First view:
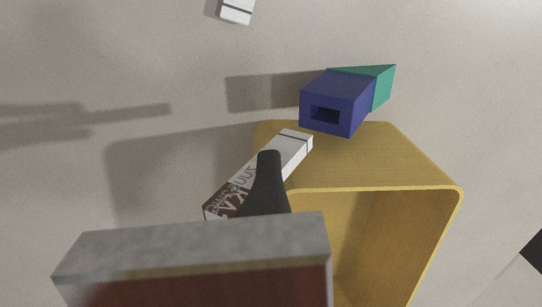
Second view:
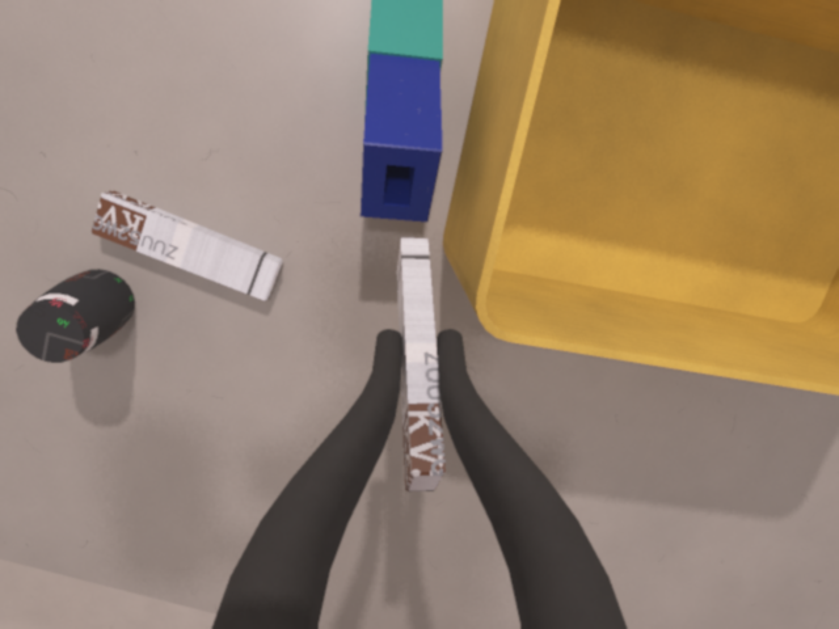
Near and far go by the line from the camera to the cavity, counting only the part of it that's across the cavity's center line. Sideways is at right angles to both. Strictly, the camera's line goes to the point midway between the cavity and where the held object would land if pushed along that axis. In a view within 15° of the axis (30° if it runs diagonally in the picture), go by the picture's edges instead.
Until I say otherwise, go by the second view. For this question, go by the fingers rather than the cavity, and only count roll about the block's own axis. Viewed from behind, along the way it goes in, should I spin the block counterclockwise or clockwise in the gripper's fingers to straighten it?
counterclockwise

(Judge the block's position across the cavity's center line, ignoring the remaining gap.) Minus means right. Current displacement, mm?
-4 mm

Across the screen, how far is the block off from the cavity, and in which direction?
4 mm to the right

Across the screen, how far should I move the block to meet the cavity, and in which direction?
4 mm to the left

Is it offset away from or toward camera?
Away

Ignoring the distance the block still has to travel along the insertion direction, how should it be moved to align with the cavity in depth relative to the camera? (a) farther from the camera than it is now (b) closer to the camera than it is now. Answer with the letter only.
b

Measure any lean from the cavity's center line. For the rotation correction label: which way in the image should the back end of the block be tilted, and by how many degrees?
Left, 3°
